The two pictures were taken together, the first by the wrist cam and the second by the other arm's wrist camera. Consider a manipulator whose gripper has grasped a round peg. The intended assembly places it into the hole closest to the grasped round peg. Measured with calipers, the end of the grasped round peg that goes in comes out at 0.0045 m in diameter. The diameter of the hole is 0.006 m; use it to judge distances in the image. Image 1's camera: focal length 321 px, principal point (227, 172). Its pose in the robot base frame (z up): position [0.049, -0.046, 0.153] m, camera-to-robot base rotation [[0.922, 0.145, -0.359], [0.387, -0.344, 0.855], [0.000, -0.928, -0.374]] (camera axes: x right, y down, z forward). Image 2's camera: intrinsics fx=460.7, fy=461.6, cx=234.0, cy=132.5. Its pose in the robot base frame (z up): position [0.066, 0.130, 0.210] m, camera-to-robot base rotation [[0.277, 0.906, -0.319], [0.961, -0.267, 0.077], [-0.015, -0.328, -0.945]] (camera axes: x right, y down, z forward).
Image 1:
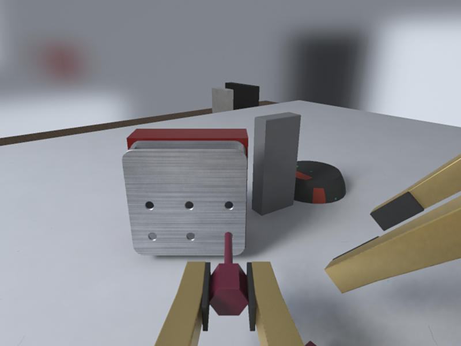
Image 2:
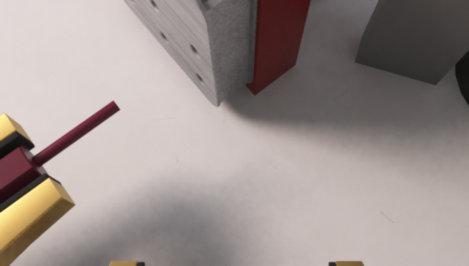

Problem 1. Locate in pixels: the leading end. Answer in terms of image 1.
(228, 235)
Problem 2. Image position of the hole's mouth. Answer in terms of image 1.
(229, 205)
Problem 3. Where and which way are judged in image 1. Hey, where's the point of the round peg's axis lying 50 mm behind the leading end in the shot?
(228, 297)
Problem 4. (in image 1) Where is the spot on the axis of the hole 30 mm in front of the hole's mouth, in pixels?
(229, 228)
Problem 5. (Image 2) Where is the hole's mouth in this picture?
(195, 51)
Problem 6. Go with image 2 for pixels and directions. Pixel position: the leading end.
(116, 105)
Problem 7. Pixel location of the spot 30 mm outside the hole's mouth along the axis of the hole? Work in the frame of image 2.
(132, 95)
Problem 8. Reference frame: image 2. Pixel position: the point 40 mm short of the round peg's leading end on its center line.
(26, 169)
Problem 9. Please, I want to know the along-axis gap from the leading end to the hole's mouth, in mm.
37.1 mm
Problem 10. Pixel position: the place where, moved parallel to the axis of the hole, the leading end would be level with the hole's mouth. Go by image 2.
(194, 50)
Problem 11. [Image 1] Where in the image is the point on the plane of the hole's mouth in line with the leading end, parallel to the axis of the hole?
(228, 205)
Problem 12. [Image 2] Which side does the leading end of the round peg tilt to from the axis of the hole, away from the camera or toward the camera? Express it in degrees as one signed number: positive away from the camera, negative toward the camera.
0
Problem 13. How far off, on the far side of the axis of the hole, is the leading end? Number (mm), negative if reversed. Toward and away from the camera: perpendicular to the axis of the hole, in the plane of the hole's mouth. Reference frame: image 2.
0.3
